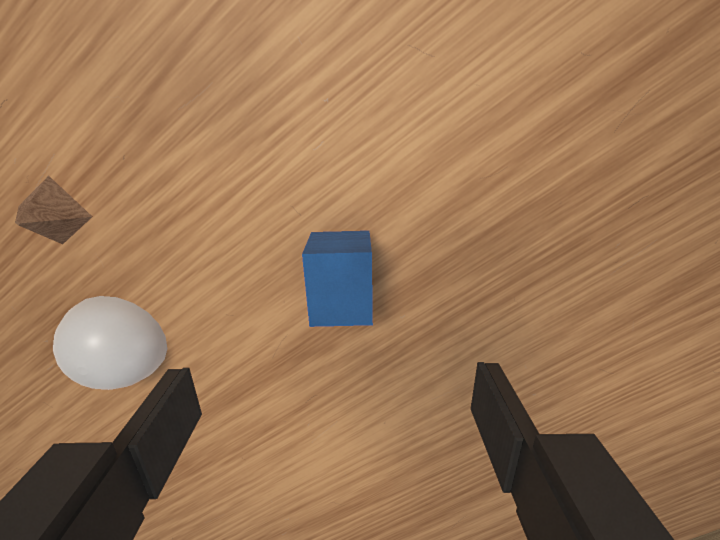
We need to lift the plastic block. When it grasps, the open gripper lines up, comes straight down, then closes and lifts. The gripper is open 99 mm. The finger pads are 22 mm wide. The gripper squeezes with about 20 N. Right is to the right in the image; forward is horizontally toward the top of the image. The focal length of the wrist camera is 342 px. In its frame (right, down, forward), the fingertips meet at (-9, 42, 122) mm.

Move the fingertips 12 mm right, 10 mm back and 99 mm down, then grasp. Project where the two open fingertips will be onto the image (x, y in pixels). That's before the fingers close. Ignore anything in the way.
(285, 289) and (441, 286)

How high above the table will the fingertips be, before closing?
25 mm

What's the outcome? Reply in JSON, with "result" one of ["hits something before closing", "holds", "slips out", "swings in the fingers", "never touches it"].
{"result": "holds"}

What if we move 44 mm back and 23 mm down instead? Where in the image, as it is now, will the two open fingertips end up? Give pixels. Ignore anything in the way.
(236, 427) and (445, 423)

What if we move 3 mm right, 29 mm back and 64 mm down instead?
(260, 347) and (435, 344)

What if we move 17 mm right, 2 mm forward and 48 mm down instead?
(272, 316) and (477, 312)

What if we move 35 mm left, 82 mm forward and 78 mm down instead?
(158, 134) and (370, 130)

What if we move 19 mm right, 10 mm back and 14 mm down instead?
(262, 385) and (506, 380)

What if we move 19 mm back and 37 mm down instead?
(237, 366) and (444, 362)

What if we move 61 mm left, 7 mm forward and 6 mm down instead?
(32, 363) and (302, 358)
